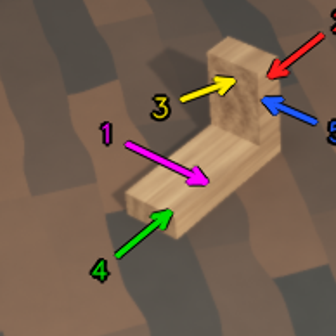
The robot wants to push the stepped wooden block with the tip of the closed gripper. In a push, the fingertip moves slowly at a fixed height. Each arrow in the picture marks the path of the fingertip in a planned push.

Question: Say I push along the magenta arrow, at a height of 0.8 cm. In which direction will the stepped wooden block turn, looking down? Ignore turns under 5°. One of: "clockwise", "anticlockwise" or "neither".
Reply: anticlockwise
